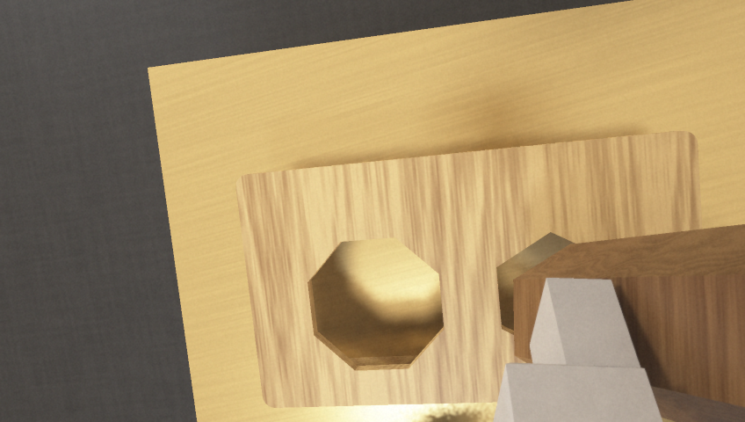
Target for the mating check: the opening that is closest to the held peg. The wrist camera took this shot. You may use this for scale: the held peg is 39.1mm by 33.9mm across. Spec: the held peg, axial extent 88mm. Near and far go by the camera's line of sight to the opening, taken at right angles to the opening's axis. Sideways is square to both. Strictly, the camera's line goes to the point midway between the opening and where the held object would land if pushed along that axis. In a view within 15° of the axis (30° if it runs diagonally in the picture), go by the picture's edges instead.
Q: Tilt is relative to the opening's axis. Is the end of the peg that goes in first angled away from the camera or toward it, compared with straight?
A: away
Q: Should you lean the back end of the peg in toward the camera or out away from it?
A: away
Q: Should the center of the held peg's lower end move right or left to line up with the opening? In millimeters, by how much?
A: 1.9 mm left
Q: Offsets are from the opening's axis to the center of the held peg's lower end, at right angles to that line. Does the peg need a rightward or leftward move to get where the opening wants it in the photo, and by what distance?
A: Leftward, 1.9 mm
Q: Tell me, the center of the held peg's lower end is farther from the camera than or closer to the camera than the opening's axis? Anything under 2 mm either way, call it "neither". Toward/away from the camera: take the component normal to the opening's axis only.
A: neither
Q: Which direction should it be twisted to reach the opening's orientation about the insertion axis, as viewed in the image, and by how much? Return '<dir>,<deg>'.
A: counterclockwise,7
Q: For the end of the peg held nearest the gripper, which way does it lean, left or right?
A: right
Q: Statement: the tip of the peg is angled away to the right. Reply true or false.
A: false
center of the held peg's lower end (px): [571, 317]
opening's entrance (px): [555, 295]
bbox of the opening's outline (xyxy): [496, 235, 615, 353]
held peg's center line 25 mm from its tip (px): [631, 322]
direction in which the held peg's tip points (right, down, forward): [-0.25, 0.11, 0.96]
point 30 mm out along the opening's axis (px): [566, 324]
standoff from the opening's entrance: 26.0 mm
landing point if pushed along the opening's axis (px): [561, 293]
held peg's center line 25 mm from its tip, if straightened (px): [584, 348]
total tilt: 29 degrees
